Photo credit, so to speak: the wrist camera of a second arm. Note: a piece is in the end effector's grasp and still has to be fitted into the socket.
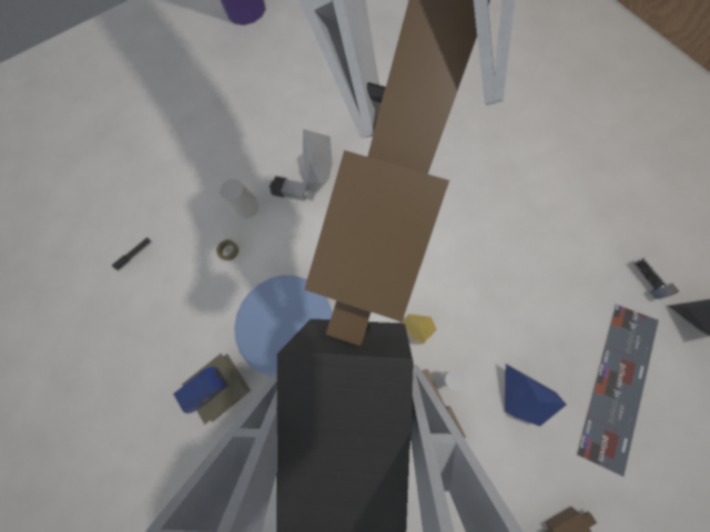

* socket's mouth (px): [353, 326]
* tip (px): [345, 336]
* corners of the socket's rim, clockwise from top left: [340, 322], [369, 324], [368, 330], [336, 328]
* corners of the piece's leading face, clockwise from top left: [330, 327], [363, 338], [360, 346], [325, 334]
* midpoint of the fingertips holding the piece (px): [429, 120]
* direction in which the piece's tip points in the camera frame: [-0.29, 0.95, 0.14]
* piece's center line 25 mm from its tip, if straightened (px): [347, 224]
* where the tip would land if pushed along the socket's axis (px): [344, 345]
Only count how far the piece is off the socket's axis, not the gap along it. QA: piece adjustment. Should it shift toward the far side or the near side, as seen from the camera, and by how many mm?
Far side, 16 mm
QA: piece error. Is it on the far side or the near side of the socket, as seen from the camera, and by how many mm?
Near side, 16 mm
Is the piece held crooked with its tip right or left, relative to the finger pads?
left
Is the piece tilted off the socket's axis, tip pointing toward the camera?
no
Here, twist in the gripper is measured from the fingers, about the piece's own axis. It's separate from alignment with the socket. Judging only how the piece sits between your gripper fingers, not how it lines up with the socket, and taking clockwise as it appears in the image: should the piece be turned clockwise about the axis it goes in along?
Yes
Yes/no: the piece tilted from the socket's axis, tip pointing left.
yes
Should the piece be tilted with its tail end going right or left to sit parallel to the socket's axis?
left
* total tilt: 16°
